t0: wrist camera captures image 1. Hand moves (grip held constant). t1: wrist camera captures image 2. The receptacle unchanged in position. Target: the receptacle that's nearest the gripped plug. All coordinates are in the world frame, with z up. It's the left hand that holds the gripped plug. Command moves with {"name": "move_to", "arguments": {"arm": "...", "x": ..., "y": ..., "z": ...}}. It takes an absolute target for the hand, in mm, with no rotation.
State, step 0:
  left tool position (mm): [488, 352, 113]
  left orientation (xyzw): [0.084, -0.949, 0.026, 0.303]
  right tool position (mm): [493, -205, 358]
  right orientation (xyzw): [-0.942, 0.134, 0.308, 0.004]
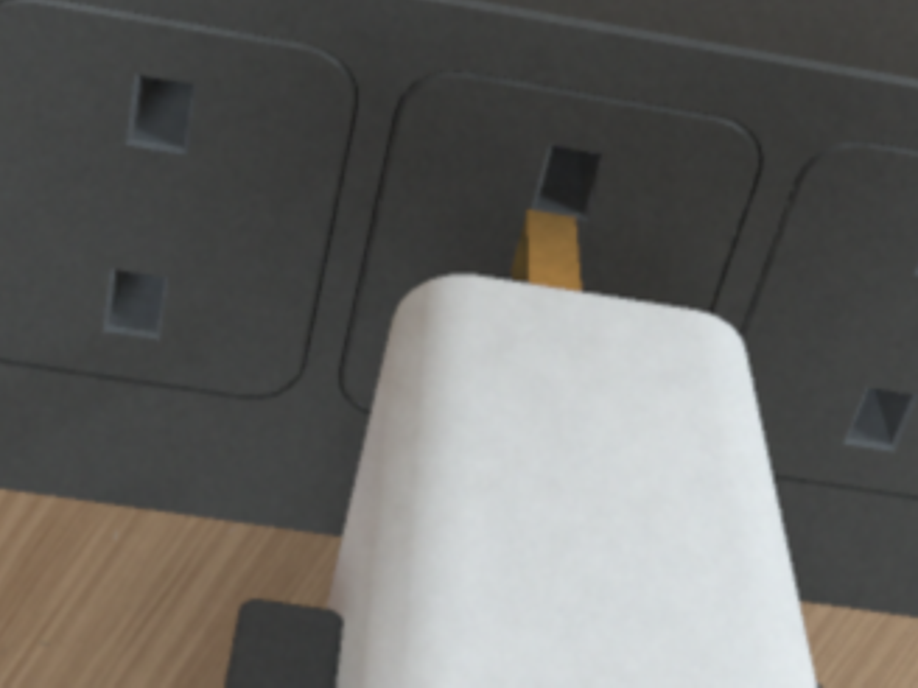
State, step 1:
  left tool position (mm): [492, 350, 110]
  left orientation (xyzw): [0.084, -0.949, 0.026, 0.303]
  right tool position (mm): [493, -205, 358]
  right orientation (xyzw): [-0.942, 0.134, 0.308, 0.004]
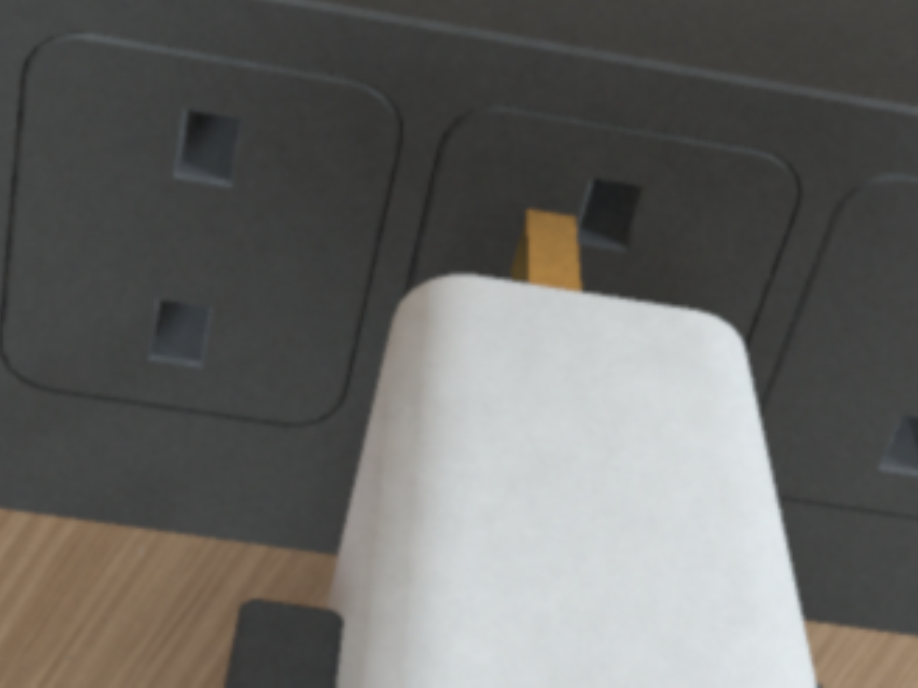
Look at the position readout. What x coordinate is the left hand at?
492 mm
